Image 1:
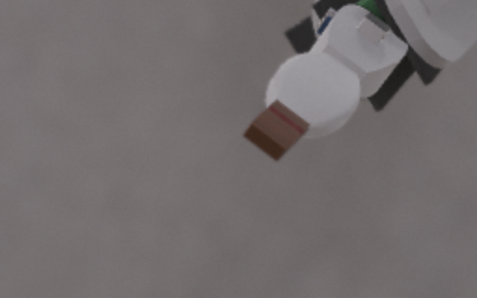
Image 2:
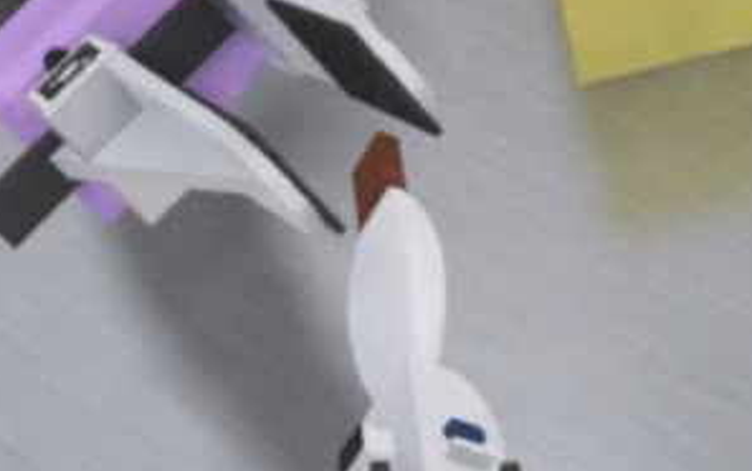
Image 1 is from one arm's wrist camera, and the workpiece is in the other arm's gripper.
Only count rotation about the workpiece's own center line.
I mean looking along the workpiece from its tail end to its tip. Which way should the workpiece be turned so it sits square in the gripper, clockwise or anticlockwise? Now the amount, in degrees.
anticlockwise, 23 deg

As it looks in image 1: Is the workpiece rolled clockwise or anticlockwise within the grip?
anticlockwise
